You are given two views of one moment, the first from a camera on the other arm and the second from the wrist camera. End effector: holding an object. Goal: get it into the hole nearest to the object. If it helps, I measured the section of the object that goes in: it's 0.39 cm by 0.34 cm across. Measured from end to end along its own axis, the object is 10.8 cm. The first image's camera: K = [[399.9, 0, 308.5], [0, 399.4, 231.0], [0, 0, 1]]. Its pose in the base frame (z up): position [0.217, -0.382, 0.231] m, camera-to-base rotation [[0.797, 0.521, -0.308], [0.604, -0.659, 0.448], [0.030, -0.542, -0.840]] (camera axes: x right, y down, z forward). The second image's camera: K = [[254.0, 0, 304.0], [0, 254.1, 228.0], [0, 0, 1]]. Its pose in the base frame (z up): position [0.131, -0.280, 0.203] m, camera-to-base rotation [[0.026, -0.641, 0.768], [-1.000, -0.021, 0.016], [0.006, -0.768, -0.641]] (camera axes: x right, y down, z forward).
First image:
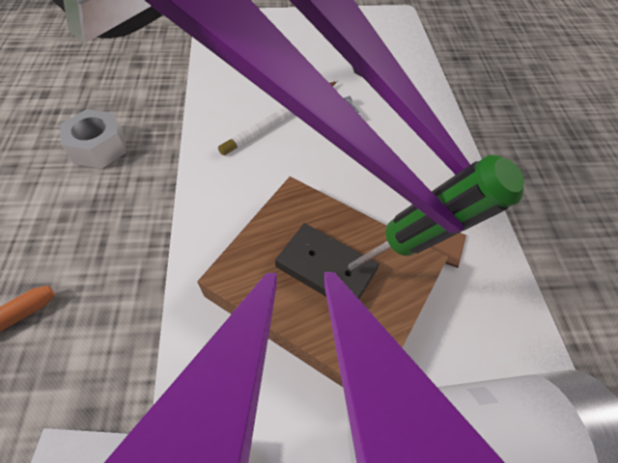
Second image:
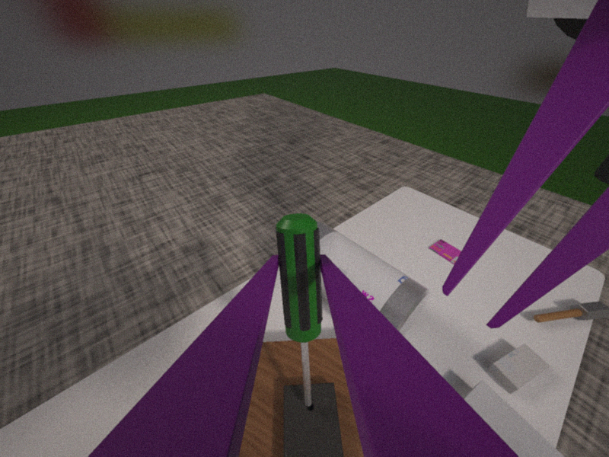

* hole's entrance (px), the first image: (348, 273)
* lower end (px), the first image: (350, 266)
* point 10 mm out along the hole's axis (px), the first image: (350, 264)
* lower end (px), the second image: (308, 403)
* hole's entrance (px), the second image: (310, 406)
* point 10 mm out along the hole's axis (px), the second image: (310, 400)
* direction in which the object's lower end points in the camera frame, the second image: [0.05, 0.95, 0.30]
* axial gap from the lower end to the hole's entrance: 5.3 mm
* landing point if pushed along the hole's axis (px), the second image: (308, 406)
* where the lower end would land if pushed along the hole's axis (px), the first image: (349, 271)
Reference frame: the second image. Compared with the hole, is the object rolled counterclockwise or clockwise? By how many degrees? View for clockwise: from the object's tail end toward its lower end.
Unclear from this view: probably between 8° clockwise and 26° counterclockwise. I'd look again from closer, or from another side.
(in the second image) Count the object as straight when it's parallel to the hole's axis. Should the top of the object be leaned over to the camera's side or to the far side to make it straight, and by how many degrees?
To the camera's side, 22 degrees.
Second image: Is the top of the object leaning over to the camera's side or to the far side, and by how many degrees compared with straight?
To the far side, 22 degrees.
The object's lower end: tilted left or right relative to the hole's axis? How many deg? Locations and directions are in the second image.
5° right
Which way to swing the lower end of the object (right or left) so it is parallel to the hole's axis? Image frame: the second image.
left
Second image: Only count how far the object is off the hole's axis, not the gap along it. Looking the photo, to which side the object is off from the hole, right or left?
Left
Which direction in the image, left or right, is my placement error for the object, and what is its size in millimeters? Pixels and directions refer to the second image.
Left, 1.4 mm
